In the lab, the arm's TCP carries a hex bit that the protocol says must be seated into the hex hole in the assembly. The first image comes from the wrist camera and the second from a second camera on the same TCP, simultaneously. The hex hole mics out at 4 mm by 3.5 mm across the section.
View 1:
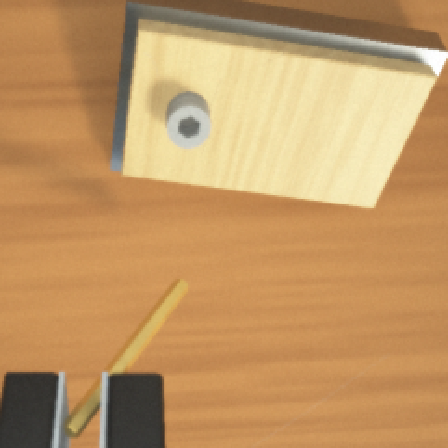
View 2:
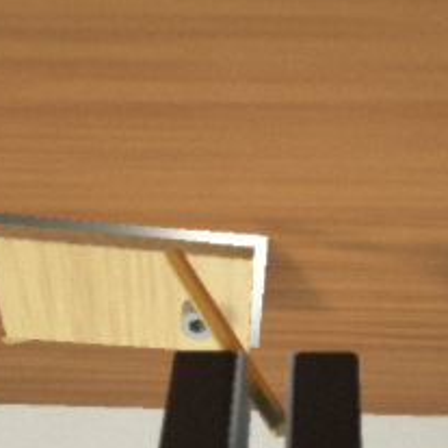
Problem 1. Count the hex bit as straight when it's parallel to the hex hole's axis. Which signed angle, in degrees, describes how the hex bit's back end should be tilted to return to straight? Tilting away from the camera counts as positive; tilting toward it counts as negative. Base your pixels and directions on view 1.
+5.6°

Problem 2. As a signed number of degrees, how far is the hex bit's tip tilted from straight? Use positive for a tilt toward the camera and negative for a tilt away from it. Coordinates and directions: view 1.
-5.6°

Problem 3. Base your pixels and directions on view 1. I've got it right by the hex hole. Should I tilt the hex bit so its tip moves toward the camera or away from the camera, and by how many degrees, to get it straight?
Tip toward the camera, 5.6°

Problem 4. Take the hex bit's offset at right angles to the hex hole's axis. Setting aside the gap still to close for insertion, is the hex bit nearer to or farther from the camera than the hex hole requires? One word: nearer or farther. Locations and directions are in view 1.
farther

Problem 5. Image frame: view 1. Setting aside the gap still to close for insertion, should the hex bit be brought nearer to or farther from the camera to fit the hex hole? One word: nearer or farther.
nearer

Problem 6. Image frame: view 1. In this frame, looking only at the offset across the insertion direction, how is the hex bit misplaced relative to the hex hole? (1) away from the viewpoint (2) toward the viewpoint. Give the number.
1

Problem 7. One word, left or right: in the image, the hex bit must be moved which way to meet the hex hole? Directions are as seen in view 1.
right

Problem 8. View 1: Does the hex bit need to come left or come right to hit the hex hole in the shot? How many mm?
Right, 2.5 mm

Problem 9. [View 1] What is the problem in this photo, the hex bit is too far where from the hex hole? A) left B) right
A

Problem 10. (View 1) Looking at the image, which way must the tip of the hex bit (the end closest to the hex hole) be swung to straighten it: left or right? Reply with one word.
left
